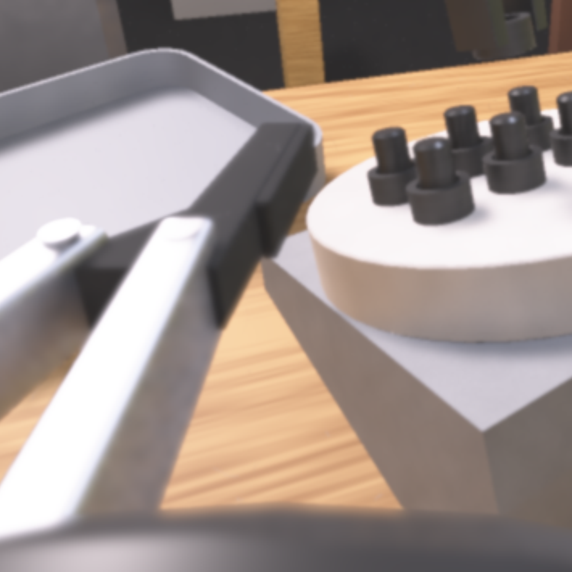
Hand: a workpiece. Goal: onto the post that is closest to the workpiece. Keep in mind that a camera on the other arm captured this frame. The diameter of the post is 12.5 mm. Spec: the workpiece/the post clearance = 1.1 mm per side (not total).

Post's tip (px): (505, 115)
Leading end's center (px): (504, 51)
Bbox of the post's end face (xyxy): [491, 111, 520, 119]
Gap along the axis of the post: 22 mm
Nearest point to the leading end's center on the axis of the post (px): (494, 53)
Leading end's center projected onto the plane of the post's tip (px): (515, 114)

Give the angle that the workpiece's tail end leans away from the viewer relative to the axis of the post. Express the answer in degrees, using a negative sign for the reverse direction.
-1

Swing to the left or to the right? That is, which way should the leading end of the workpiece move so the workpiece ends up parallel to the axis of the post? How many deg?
1° left

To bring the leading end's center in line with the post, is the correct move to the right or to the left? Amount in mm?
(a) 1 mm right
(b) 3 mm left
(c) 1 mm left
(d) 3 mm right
b

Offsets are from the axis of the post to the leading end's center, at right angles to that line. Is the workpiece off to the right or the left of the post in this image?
The right

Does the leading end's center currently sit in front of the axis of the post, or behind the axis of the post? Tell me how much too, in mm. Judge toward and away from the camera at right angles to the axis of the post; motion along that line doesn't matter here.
Can't tell exactly from this view: probably between 9 mm in front and 2 mm behind. A closer look or another angle would help.
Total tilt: 2°
